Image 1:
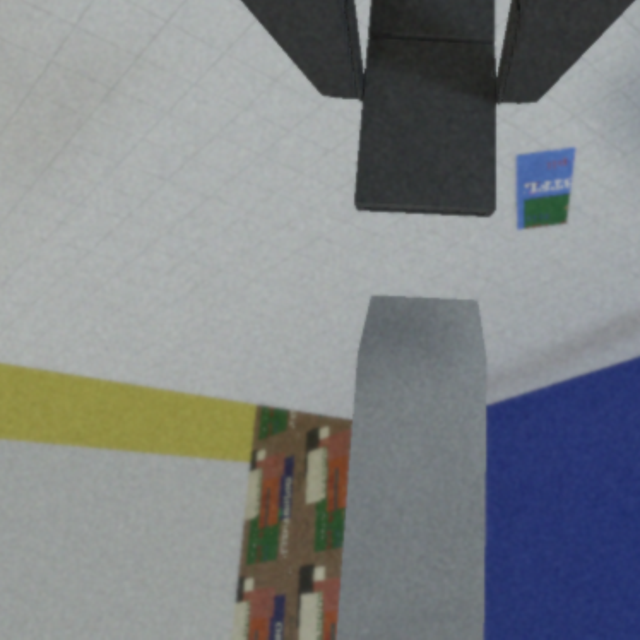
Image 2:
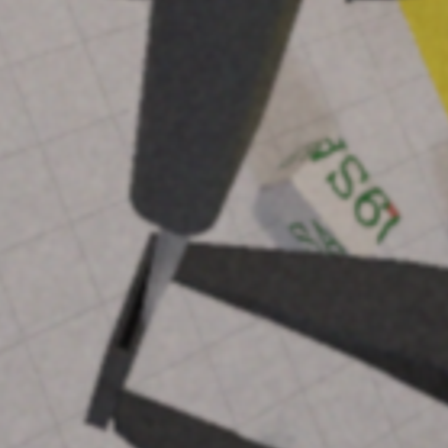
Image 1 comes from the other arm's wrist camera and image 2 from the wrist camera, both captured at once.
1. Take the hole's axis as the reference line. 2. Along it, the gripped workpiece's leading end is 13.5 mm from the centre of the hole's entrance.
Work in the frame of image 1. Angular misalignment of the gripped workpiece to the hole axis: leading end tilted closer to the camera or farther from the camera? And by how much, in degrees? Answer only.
3° closer
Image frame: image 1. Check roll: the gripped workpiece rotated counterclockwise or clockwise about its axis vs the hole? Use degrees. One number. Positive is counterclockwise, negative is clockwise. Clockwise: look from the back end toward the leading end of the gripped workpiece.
-4
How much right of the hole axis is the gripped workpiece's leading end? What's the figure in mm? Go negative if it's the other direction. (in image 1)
0.5
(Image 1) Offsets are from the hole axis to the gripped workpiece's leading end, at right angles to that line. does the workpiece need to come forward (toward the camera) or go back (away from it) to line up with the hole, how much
back, 3.0 mm
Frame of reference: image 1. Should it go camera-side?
No.
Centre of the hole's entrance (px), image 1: x=424, y=211
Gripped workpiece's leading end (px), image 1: x=424, y=297
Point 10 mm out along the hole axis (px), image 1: x=422, y=275
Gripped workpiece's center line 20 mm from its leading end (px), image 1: x=418, y=449
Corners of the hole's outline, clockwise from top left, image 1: x=363, y=207, x=486, y=212, x=484, y=215, x=364, y=210
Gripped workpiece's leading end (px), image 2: x=168, y=279
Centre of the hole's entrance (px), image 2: x=142, y=294
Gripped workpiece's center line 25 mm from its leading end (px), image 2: x=181, y=222
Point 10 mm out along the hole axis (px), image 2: x=149, y=277
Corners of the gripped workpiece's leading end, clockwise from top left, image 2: x=186, y=235, x=190, y=236, x=149, y=326, x=145, y=324
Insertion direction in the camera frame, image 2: [-0.16, 0.49, 0.86]
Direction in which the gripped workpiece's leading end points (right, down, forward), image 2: [-0.11, 0.51, 0.85]
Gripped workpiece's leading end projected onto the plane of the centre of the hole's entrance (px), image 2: x=158, y=303
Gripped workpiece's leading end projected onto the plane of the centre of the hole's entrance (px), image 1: x=428, y=207
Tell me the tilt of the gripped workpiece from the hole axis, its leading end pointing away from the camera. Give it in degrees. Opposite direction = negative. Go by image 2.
0
